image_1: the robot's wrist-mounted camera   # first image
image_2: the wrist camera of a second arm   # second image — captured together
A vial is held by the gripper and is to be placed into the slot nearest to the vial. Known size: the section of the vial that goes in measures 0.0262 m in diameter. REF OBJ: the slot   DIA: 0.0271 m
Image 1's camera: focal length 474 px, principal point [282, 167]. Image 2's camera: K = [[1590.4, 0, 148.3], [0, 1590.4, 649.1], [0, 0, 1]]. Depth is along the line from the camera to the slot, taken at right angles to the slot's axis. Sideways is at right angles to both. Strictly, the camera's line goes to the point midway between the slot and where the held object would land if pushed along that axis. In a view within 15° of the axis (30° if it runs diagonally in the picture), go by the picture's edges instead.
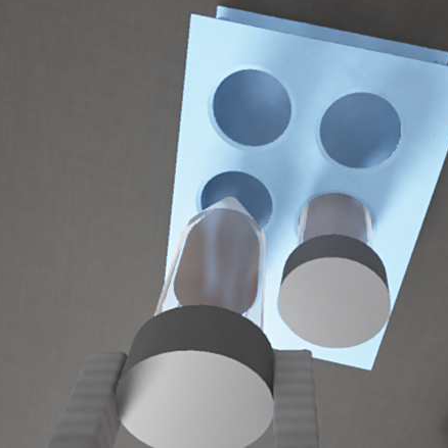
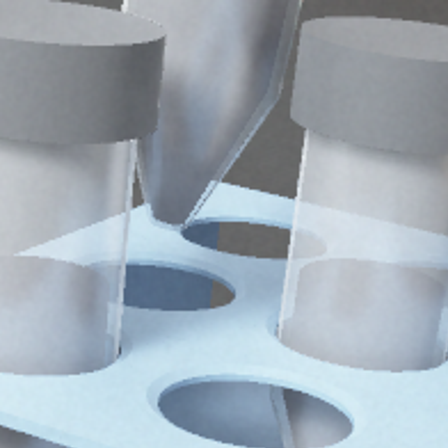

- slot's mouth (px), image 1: [235, 205]
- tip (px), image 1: [230, 204]
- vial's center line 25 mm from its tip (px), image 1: [222, 248]
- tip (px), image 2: [167, 222]
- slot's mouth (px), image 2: [154, 279]
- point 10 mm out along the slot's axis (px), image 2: [160, 218]
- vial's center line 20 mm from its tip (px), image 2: [192, 100]
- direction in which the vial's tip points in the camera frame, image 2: [-0.18, 0.79, 0.59]
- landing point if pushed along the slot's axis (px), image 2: [162, 271]
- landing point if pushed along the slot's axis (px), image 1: [235, 194]
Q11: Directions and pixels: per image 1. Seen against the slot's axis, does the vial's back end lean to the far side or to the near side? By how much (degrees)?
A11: 1 degree to the far side
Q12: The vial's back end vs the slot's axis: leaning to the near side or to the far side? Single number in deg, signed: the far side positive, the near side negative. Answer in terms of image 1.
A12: +1
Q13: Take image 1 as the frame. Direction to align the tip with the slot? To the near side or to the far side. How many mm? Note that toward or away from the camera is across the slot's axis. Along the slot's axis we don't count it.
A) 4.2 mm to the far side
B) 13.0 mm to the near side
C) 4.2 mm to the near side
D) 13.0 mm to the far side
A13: A
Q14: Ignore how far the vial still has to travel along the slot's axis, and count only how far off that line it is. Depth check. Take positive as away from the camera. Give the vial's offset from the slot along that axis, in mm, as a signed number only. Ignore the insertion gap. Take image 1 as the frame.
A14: -4.2
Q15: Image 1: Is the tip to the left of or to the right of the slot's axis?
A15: left
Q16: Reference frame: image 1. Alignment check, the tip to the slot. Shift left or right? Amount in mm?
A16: 1.9 mm right
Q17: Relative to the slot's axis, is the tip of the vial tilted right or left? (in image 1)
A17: left
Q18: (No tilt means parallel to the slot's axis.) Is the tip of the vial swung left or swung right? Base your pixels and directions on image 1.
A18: It's swung left.
